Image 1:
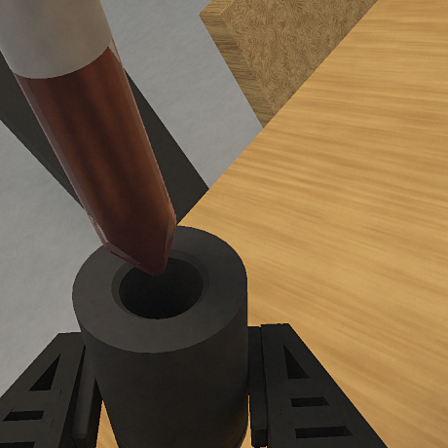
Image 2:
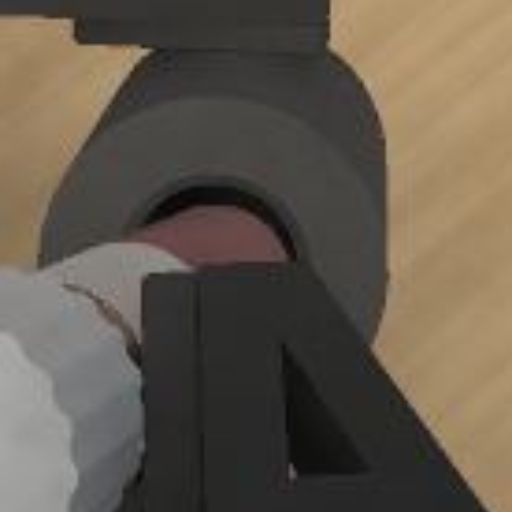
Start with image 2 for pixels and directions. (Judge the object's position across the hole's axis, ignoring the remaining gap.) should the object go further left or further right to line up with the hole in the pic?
further left

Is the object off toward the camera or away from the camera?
toward the camera

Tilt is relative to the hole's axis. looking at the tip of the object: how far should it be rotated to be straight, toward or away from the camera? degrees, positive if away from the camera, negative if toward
-7°

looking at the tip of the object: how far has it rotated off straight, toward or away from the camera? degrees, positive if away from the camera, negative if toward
+7°

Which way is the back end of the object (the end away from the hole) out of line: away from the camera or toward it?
Toward it

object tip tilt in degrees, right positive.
8

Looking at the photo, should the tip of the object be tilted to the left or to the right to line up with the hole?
To the left.
